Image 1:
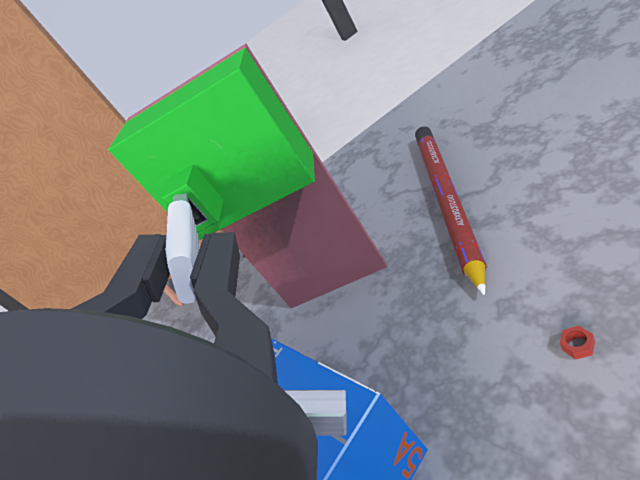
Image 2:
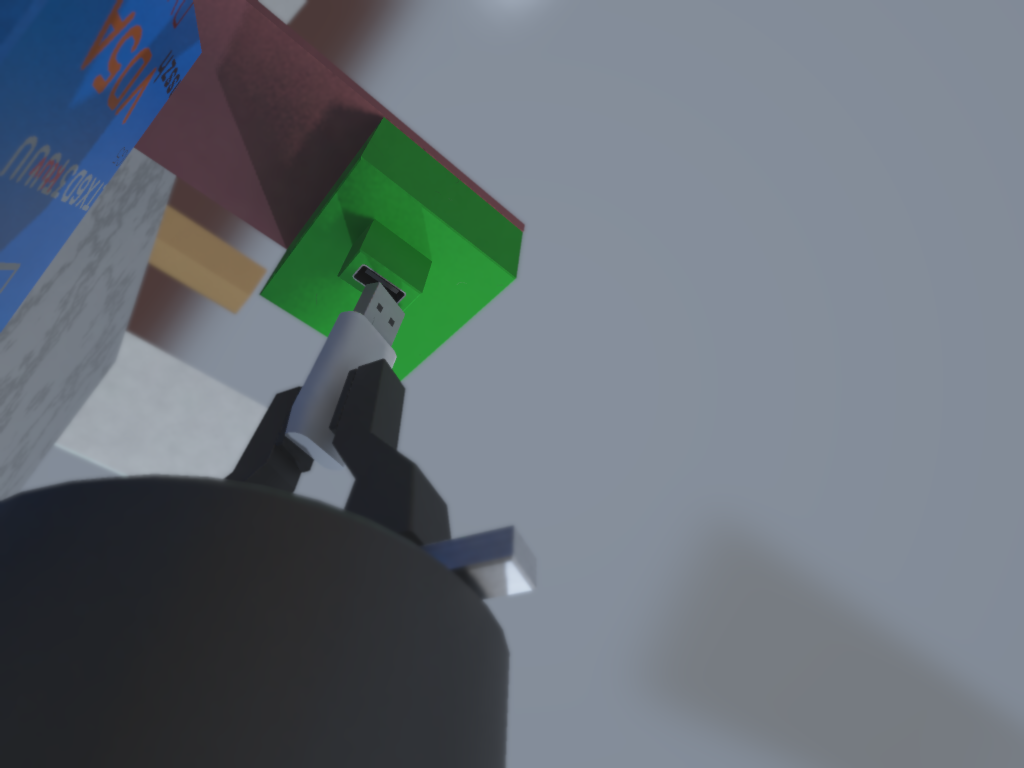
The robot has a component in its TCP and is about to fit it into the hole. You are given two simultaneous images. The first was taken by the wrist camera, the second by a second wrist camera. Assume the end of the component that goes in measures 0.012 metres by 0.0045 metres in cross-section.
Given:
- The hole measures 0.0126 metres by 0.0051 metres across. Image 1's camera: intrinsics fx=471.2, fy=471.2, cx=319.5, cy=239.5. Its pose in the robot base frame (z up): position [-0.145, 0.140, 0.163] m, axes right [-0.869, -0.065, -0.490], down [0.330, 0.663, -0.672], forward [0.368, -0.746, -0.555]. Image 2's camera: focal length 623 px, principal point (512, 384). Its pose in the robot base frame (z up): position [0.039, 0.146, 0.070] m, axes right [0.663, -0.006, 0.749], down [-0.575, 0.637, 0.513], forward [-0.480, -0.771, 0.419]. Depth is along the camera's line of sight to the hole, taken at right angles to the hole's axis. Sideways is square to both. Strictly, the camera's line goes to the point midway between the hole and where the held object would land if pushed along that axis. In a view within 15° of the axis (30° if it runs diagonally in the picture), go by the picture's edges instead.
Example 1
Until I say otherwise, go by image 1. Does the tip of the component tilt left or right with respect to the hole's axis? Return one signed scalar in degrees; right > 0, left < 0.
-8
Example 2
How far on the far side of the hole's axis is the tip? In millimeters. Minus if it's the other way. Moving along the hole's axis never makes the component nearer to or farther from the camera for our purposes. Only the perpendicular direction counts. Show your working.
Image 1: tip at (184, 209), hole at (190, 210)
Image 2: tip at (386, 299), hole at (379, 285)
Let g be the gap along the axis, d the offset away from image 1's camera, and s the offset to the right in image 1
s ≈ -2.3 mm
In image 1 it looks 0.3 mm out along the axis: 0.59 g + 0.8 d + 0.01 s = 0.3
In image 2 it looks 2.5 mm out along the axis: 0.64 g - 0.72 d + 0.28 s = 2.5
Solving: g = 2.9 mm, d = -1.8 mm
Final answer: -1.8
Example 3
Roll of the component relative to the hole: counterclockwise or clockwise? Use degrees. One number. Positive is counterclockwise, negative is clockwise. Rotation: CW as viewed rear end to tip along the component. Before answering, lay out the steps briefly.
Across its tip, its midline runs from (177, 210) to (190, 208)
Matched to the hole, that would run from (178, 212) to (189, 205)
So it's rolled about 26° clockwise
Final answer: -26
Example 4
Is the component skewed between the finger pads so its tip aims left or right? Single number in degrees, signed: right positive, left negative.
-16
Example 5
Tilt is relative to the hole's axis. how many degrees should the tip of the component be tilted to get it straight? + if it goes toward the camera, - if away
+11°
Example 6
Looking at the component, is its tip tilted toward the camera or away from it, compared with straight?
away
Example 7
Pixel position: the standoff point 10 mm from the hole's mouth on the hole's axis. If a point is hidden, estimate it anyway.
(185, 226)
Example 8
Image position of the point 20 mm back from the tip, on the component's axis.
(184, 236)
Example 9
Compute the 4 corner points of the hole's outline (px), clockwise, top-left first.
(173, 200), (185, 194), (207, 219), (196, 225)
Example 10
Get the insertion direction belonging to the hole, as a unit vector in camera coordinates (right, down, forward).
[-0.04, -0.62, 0.79]
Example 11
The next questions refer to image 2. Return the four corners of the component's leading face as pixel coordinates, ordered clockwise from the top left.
(365, 283), (380, 281), (406, 314), (392, 315)
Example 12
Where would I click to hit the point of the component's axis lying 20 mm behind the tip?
(357, 361)
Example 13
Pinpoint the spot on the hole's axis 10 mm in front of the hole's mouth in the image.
(369, 309)
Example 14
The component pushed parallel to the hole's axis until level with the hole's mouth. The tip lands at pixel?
(389, 292)
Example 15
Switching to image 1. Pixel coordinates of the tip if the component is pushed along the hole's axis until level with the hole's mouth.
(185, 204)
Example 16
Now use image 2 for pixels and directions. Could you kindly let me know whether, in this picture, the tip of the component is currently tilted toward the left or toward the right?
The tip is tilted toward the right.
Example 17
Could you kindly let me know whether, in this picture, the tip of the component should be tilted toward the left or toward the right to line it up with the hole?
The tip should be tilted toward the left.
